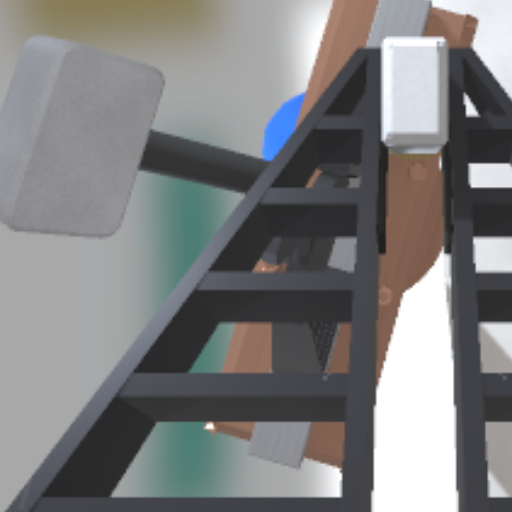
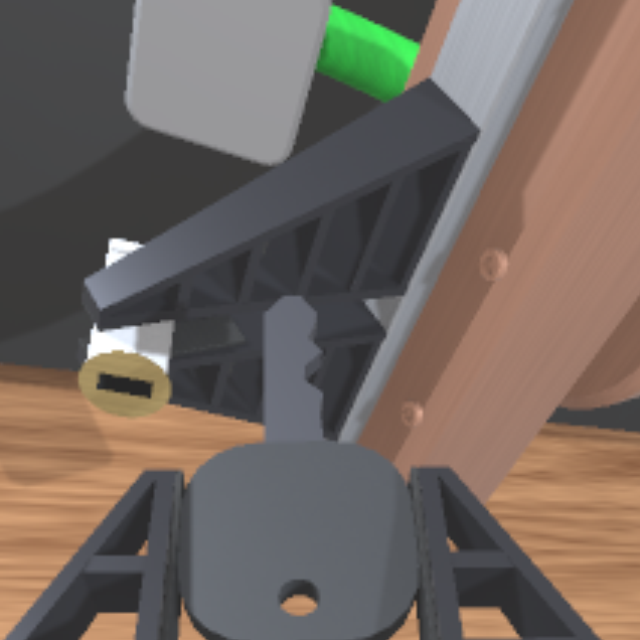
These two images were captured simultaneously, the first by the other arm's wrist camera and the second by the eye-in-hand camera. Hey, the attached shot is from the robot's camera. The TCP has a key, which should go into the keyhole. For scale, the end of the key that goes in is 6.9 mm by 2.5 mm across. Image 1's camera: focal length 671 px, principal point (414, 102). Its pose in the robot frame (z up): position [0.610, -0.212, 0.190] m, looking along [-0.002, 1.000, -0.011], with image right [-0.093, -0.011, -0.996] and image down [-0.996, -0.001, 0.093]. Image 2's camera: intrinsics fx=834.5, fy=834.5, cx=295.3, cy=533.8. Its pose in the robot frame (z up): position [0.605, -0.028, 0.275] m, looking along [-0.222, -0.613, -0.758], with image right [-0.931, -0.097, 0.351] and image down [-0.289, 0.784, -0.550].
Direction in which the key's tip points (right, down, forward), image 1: [-0.06, -0.14, -0.99]
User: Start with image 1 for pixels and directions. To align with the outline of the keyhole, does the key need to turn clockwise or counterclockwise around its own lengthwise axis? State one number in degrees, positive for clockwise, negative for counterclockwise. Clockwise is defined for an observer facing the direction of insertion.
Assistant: 16
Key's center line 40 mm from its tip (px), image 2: (298, 585)
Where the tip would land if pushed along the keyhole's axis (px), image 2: (292, 295)
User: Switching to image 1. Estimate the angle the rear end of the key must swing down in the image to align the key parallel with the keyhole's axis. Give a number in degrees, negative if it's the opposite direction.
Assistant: -1
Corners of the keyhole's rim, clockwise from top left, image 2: (98, 371), (153, 382), (150, 398), (96, 388)
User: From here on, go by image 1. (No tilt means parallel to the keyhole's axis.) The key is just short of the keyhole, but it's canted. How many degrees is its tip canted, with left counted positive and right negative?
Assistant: +3°
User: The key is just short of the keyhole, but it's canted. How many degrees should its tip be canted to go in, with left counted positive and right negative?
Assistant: -3°
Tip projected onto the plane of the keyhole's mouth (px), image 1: (267, 246)
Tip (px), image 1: (270, 245)
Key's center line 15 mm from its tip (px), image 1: (294, 239)
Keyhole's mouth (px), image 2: (125, 385)
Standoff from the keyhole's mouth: 2 mm
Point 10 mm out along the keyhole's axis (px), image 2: (116, 438)
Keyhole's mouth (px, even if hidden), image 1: (414, 115)
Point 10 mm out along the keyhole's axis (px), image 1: (414, 121)
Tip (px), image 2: (292, 303)
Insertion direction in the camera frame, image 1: [0.00, -0.11, -0.99]
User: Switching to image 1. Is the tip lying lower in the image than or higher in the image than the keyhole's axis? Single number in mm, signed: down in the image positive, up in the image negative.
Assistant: 19
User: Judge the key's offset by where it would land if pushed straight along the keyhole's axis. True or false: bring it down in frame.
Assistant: False
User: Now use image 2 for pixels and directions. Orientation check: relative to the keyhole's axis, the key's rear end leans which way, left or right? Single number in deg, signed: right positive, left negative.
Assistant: 1
